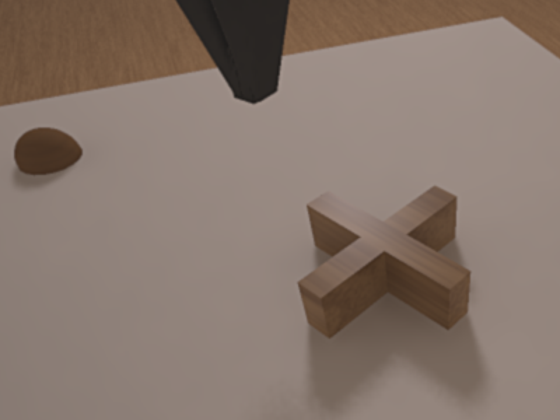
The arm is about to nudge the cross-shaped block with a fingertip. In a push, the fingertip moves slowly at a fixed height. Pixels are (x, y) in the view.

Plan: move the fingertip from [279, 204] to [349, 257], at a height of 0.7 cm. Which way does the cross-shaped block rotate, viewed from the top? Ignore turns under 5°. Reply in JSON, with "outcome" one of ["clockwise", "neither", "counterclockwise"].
{"outcome": "counterclockwise"}
